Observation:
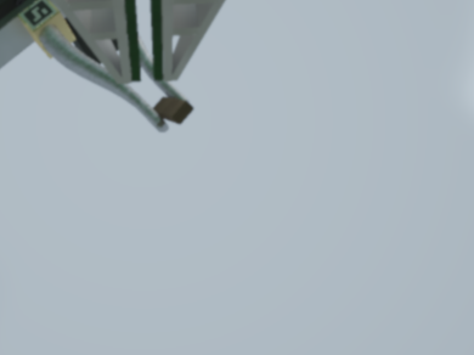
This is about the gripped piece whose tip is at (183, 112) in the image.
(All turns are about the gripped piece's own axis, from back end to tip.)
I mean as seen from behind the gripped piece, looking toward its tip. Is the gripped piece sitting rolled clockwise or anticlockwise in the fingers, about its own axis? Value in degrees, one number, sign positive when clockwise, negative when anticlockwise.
10

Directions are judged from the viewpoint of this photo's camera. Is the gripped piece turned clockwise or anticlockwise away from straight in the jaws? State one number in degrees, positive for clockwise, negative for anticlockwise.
-10

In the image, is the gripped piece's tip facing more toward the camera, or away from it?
toward

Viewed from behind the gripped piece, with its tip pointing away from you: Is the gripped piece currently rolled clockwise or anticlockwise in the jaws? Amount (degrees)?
10 deg clockwise
